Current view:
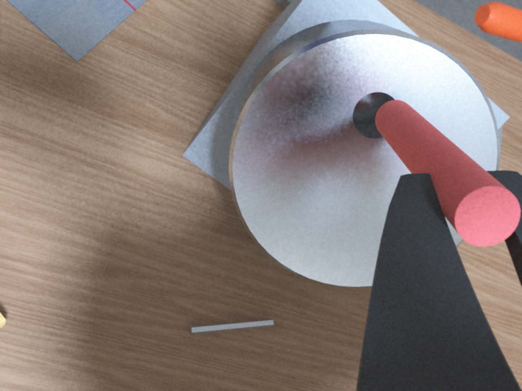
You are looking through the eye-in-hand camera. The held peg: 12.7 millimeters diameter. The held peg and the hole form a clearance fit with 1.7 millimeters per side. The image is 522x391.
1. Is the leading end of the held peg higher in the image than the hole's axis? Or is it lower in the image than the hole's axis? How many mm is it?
0.4 mm higher

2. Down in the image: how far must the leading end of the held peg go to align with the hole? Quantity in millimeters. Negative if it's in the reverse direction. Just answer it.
+0.4

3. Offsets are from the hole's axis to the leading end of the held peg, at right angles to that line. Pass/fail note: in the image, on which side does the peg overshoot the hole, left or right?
Right

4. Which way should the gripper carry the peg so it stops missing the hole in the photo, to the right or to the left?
It should carry it to the left.

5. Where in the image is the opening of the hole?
(376, 115)

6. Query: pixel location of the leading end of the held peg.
(394, 119)

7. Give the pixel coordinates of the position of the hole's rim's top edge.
(378, 92)

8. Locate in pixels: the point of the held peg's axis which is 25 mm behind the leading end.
(413, 138)

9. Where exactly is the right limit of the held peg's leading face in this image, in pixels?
(413, 119)

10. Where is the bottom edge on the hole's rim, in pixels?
(374, 138)

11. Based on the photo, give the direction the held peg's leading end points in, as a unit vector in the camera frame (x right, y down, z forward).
[0.00, -0.35, 0.94]

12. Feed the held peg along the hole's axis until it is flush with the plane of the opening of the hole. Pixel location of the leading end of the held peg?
(389, 114)

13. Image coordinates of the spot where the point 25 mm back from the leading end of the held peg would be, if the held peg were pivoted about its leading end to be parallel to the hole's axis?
(414, 138)

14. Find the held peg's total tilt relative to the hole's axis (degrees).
1
